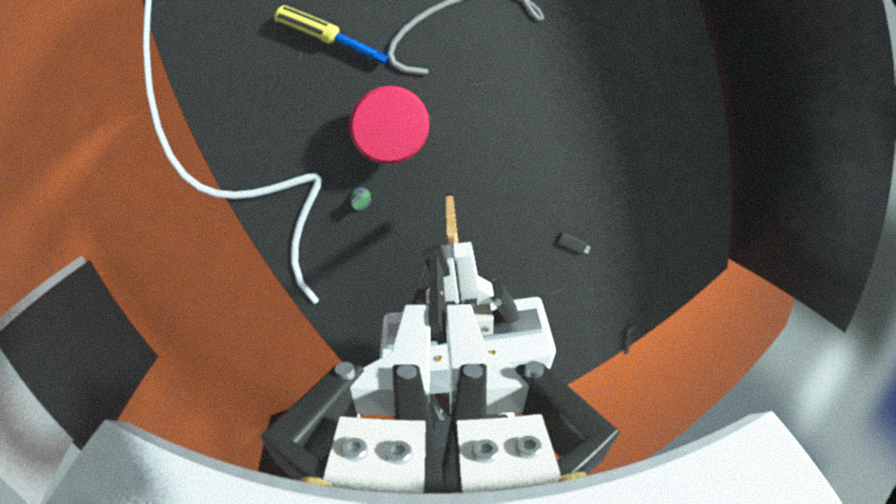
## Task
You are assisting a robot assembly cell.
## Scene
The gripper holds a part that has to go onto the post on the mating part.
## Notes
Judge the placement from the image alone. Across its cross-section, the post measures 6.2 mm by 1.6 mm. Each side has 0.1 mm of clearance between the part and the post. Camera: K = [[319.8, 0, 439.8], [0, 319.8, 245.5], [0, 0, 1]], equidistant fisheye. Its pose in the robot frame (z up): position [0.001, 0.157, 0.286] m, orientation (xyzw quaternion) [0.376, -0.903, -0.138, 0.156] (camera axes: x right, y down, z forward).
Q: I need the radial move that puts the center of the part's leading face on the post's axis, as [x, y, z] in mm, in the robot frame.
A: [-4.0, -6.8, 1.5]
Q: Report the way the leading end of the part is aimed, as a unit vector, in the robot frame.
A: [-0.13, -0.10, -0.99]
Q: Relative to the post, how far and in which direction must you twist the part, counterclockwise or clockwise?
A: Twist it 12.1° clockwise.
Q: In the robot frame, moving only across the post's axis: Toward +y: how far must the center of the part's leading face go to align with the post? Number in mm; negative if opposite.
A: -6.8
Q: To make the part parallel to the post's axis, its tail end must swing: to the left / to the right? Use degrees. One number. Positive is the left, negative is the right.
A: +1.9
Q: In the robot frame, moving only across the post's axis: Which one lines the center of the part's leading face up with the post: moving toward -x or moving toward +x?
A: -x
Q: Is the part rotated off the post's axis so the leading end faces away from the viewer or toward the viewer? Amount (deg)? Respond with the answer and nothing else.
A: Away, 0.9 degrees
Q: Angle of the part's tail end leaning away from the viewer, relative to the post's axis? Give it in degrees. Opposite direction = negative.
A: -0.9
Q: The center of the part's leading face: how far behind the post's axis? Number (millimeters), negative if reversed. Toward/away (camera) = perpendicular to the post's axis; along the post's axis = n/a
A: +1.7
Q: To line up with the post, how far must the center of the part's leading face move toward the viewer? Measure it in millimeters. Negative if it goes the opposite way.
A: +1.7
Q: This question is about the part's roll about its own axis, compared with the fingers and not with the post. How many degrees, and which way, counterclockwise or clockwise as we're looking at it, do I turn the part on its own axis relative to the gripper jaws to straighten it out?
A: 19.7 degrees clockwise
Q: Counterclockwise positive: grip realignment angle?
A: -19.7°
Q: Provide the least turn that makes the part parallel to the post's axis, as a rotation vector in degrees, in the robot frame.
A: [-2, 1, 0]
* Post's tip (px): (453, 255)
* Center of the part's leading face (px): (436, 258)
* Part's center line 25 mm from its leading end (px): (437, 283)
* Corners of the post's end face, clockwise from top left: (451, 249), (454, 248), (456, 260), (452, 261)
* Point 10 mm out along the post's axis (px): (454, 264)
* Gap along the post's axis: 0.3 mm
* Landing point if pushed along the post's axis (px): (436, 258)
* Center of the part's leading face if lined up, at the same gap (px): (453, 255)
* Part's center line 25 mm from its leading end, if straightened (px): (435, 284)
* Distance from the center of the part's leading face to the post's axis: 8.0 mm
